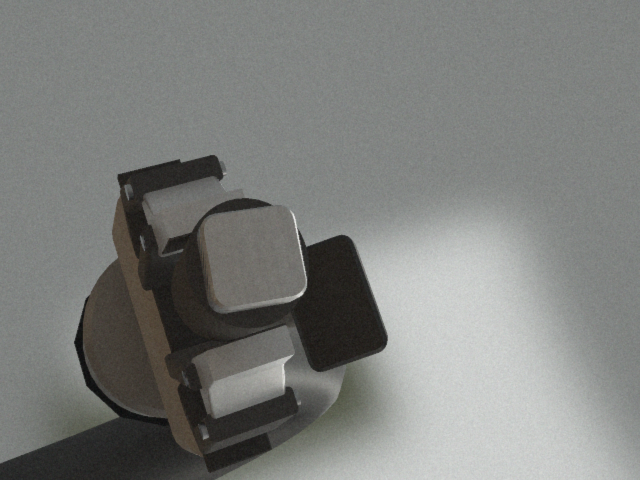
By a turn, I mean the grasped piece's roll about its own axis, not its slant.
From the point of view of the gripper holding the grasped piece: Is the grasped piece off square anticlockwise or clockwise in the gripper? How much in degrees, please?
8° anticlockwise
